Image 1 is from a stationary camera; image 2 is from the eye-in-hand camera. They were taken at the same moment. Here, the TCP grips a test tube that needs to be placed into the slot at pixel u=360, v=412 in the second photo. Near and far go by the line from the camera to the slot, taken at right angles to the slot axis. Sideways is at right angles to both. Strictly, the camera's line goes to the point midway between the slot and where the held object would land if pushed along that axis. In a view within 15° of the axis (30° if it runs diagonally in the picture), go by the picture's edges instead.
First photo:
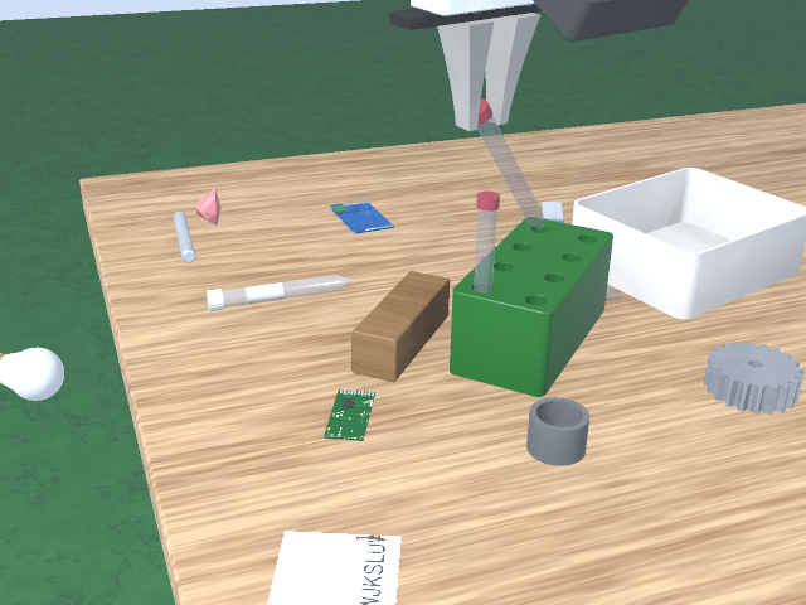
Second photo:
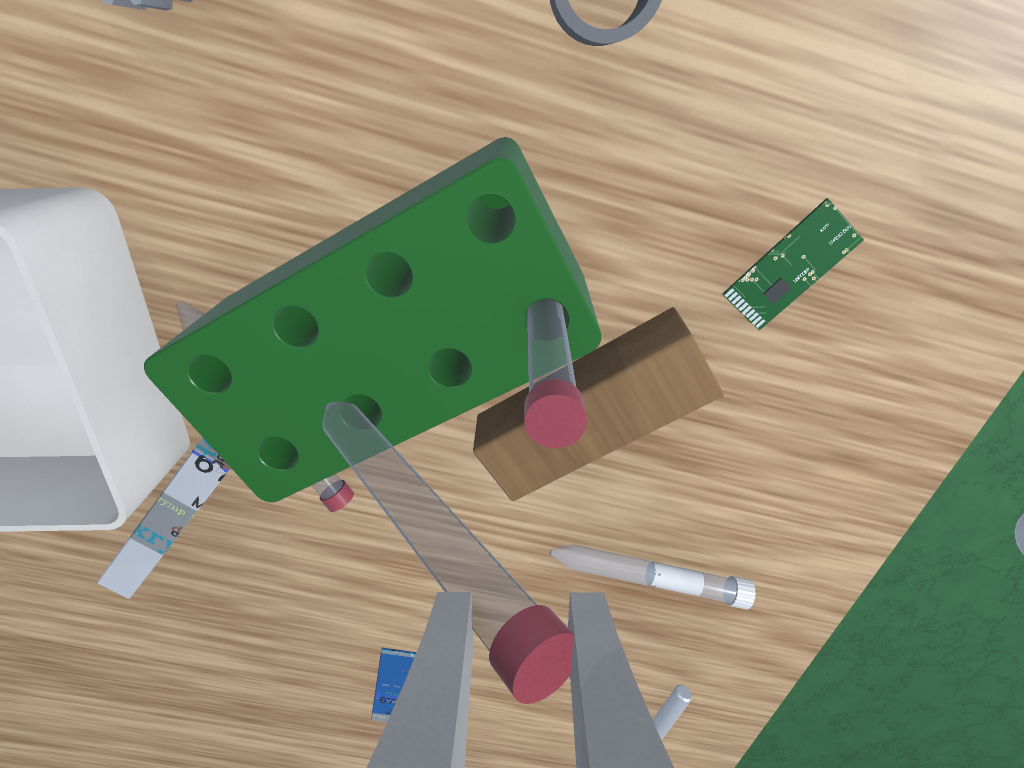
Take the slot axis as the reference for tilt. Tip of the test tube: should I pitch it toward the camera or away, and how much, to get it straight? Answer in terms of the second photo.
Toward, 20°
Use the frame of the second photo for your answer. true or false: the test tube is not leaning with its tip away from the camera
false
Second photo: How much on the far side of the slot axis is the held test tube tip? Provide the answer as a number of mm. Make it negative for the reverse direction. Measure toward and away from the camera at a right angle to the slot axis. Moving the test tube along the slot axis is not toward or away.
-8.1
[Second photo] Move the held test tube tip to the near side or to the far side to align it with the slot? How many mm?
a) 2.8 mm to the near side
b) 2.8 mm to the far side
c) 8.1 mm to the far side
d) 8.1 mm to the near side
c
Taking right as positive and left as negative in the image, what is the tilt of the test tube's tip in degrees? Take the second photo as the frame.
-28°
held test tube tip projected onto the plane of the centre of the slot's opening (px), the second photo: (345, 380)
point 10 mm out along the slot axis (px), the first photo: (523, 232)
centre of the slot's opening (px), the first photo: (522, 246)
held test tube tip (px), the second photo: (330, 407)
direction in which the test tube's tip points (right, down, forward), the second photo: [-0.55, -0.36, 0.75]
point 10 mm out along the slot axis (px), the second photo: (352, 429)
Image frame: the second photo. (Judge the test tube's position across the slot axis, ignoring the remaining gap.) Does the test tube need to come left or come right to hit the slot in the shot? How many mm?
Right, 8.1 mm
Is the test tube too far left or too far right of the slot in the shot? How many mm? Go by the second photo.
Left, 8.1 mm
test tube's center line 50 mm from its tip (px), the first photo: (511, 171)
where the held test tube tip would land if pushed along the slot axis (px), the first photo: (538, 252)
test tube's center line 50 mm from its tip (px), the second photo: (406, 498)
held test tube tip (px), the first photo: (540, 227)
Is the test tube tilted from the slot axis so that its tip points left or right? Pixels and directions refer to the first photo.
right
